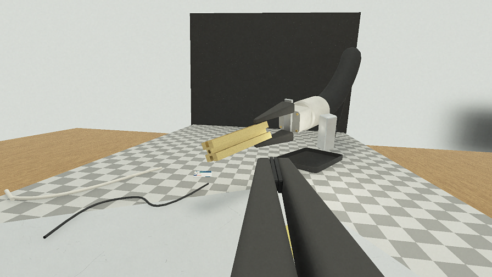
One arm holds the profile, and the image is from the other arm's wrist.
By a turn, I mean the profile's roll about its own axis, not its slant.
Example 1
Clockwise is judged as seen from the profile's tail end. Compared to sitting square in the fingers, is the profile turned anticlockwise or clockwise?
clockwise

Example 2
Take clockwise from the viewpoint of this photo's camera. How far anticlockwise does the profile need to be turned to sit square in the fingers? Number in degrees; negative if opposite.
-23

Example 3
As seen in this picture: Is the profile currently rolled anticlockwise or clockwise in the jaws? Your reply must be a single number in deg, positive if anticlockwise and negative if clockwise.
23
